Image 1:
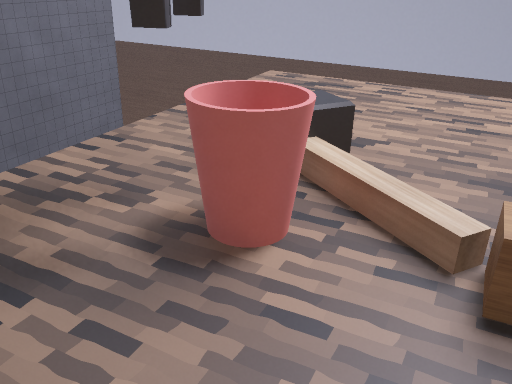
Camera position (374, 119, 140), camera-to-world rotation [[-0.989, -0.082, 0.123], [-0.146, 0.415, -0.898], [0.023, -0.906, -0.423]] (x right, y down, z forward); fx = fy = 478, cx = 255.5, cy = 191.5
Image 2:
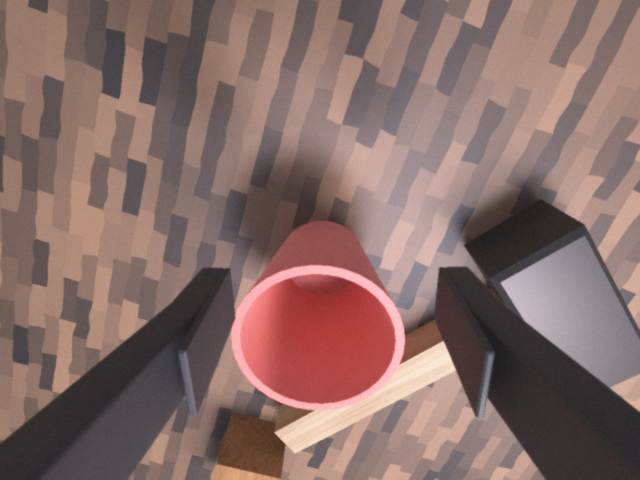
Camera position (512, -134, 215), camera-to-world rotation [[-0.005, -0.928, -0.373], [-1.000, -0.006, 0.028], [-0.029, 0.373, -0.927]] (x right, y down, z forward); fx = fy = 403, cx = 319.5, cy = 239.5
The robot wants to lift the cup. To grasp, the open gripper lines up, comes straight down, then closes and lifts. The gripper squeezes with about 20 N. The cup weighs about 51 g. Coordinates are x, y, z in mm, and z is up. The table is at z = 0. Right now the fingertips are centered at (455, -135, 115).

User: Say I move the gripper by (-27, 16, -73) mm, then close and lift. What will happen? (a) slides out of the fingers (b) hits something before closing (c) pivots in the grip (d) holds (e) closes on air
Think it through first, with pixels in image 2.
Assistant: Open fingertips: (239, 267) and (359, 266)
Their height above the table: 42 mm
Way in: a finger hits the cup at (369, 291).
Answer: b

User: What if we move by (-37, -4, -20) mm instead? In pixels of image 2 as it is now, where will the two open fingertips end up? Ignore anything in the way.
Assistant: (265, 356) and (423, 356)

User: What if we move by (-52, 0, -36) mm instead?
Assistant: (263, 359) and (401, 360)

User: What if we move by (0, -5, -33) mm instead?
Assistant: (268, 248) and (428, 247)

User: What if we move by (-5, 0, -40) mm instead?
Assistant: (258, 252) and (409, 251)
